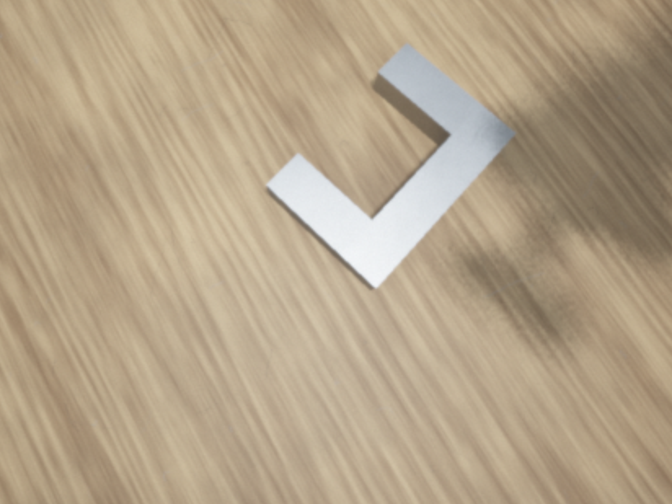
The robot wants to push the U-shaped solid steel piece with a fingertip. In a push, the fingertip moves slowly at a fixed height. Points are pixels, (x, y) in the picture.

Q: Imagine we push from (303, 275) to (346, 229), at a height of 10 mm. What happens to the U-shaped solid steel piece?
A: It slides along with almost no turn.
